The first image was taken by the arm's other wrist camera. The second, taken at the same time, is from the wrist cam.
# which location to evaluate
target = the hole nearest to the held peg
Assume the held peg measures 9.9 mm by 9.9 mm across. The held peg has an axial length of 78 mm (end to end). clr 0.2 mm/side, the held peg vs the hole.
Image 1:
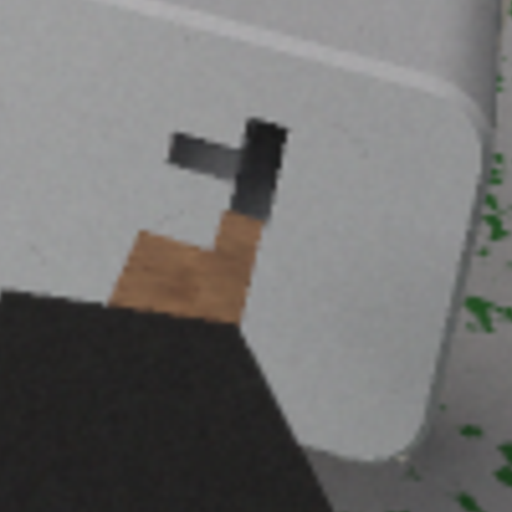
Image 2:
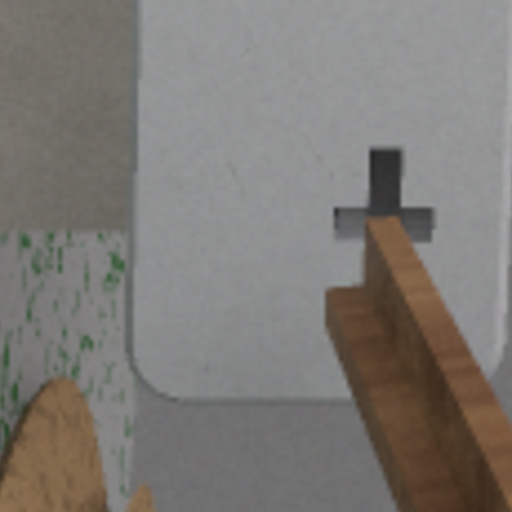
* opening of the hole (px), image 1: (223, 162)
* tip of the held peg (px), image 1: (193, 262)
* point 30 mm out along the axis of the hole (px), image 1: (161, 356)
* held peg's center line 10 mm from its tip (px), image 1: (180, 300)
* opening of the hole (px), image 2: (384, 194)
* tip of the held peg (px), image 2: (377, 265)
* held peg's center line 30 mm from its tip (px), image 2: (461, 435)
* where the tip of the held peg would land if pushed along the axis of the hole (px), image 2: (384, 196)
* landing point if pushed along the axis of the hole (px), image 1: (225, 163)
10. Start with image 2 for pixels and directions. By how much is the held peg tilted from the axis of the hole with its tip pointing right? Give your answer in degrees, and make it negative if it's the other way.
-15
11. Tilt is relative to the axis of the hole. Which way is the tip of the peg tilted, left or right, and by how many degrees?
Left, 15 degrees
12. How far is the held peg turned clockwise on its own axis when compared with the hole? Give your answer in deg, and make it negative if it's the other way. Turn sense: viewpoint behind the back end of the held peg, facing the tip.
0
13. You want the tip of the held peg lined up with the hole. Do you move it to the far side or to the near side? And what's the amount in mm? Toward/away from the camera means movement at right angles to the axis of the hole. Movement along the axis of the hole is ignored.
near side, 0.2 mm
